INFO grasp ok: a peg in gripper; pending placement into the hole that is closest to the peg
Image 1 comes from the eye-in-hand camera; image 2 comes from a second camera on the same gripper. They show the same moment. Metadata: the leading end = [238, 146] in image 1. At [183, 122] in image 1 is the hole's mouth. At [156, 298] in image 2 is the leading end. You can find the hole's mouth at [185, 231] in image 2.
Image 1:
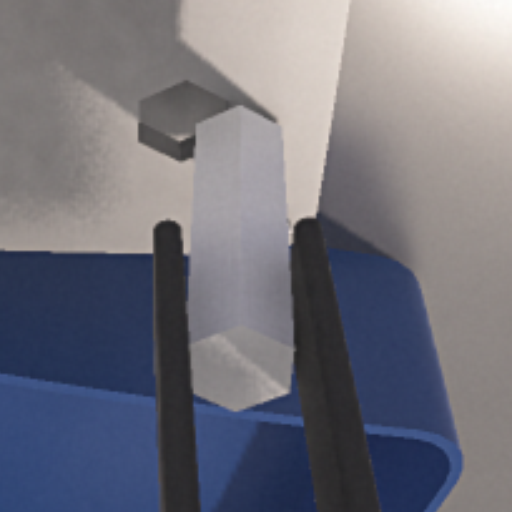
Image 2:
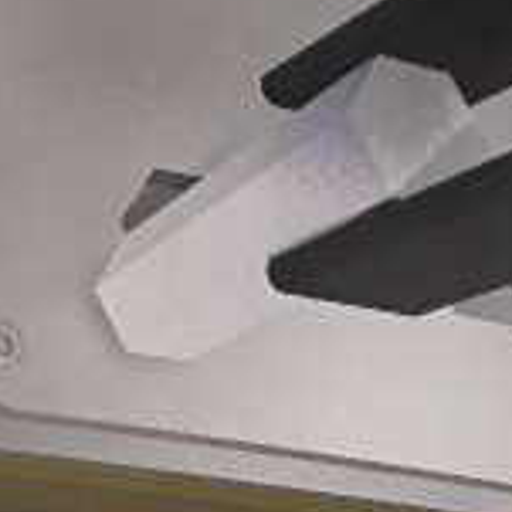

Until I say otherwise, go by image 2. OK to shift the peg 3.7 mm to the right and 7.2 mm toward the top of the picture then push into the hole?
No. Tilt the peg's tail end 4° to the left and 4° toward the bottom of the picture, pivoting on its leading end. Twist it 2° clockwise, as seen from its tail end. Then make that move, and push it straight in.

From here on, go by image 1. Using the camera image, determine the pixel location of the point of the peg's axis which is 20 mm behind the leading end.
[238, 239]

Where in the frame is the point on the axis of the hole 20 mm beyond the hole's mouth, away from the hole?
[190, 224]

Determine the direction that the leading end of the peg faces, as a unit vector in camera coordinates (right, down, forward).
[0.06, -0.49, 0.87]

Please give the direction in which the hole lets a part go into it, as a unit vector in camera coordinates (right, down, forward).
[-0.02, -0.55, 0.83]

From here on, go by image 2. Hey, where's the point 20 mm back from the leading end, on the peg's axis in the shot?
[266, 229]

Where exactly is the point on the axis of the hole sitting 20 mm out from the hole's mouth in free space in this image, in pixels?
[281, 170]

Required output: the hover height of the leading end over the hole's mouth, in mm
0.8 mm

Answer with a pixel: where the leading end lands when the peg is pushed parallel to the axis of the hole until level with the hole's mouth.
[153, 300]

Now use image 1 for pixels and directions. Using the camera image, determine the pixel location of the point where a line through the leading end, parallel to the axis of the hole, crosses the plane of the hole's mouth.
[237, 142]
